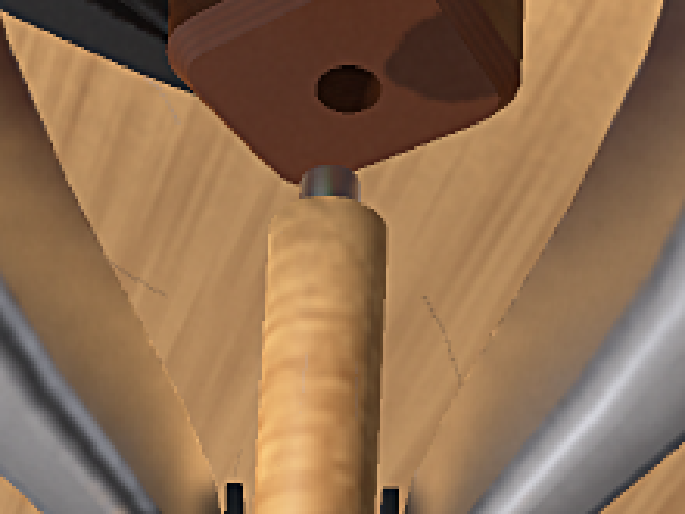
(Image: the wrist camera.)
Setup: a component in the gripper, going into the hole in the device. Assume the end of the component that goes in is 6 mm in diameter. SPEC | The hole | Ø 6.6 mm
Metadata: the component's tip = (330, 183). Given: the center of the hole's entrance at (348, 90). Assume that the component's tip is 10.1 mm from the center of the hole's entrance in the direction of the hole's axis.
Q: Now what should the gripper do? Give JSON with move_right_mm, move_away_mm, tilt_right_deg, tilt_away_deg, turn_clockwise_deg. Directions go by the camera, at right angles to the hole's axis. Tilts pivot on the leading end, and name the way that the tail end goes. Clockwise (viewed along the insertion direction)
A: {"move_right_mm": 1.3, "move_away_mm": 0.6, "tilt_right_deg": 0, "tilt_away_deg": 0, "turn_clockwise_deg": 0}
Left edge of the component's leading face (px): (300, 182)
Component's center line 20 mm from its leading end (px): (321, 381)
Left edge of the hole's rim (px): (315, 88)
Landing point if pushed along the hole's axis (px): (335, 85)
